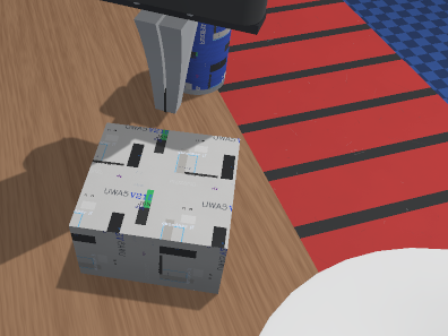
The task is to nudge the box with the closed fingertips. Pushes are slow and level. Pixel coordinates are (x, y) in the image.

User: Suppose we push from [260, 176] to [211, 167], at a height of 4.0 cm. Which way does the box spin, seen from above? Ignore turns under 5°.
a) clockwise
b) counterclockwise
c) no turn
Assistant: b
